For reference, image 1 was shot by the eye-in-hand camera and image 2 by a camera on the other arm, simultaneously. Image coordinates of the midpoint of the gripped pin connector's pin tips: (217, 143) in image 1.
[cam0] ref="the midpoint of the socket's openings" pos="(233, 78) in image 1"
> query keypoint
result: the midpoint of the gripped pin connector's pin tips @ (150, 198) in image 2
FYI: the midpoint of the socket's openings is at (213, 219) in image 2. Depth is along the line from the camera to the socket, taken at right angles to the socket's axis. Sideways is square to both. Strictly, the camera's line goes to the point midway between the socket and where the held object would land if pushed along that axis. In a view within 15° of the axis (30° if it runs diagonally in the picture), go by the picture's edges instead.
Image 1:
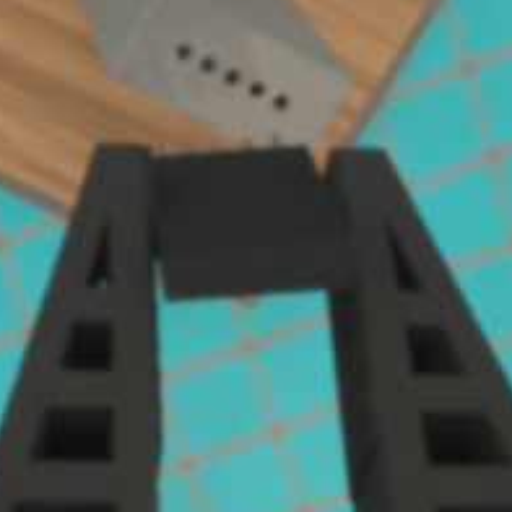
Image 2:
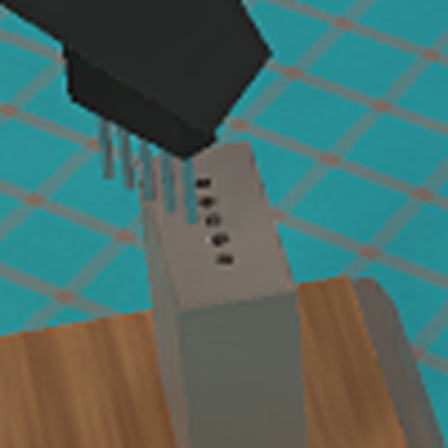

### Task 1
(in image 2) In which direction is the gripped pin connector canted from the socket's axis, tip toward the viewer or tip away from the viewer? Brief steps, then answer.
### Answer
If it were straight, the gripped pin connector would be seen about 51° from end-on
It's seen about 56° from end-on
Its back end leans 56 - 51 = 5° away from the viewer, so its tip points toward the viewer
=> toward
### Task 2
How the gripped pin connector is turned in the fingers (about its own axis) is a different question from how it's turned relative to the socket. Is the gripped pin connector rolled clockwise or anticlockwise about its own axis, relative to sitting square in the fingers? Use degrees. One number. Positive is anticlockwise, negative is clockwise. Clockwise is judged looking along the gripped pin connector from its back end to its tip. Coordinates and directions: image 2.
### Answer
+5
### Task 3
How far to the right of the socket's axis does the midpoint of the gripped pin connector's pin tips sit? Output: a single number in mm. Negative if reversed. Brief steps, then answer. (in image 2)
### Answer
Tip at (150, 198), socket at (213, 219)
Gap along the axis ≈ 3.8 mm
Pushed straight in, it lands at (154, 234)
Its miss has a component of 60.4 px to the left
Scale that way ≈ 12.13 px/mm
Offset = 60.4 / 12.13 = 5.0 mm
=> -5.0
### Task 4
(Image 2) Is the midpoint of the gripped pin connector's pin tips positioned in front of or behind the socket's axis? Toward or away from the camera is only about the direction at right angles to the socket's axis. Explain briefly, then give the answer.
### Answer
Image 2: tip at (150, 198), socket at (213, 219)
Image 1: tip at (217, 143), socket at (233, 78)
Let g be the gap along the axis, d the offset away from image 2's camera, and s the offset to the right in image 2
s ≈ -5.0 mm
In image 2 it looks 2.2 mm out along the axis: 0.77 g + 0.64 d + 0.01 s = 2.2
In image 1 it looks 4.3 mm out along the axis: 0.37 g - 0.84 d - 0.4 s = 4.3
Solving: g = 3.8 mm, d = -1.1 mm
=> in front
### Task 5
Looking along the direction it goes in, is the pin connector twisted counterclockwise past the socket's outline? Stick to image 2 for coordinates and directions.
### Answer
Yes.
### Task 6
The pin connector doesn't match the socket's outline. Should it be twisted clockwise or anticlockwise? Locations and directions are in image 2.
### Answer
clockwise
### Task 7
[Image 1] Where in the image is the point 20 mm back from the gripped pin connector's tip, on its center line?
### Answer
(242, 222)
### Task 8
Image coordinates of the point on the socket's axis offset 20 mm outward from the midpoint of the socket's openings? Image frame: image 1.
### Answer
(279, 160)
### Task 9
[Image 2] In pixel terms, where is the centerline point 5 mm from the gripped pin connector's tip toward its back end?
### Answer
(144, 146)
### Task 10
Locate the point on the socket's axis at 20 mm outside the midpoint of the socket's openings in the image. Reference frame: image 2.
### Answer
(195, 21)
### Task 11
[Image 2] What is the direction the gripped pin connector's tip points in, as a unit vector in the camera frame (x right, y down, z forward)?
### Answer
[0.07, 0.78, 0.62]
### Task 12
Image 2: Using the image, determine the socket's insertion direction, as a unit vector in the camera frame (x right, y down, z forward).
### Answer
[0.06, 0.72, 0.69]
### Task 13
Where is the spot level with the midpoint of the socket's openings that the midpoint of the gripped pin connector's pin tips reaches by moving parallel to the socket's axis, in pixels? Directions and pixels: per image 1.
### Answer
(209, 128)
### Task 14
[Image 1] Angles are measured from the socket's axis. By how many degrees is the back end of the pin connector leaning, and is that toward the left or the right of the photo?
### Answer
2°, toward the left.
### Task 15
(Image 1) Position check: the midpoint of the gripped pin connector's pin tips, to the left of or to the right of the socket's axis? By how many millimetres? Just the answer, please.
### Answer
3.9 mm left
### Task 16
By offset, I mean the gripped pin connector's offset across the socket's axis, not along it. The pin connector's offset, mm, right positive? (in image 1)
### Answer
-3.9 mm
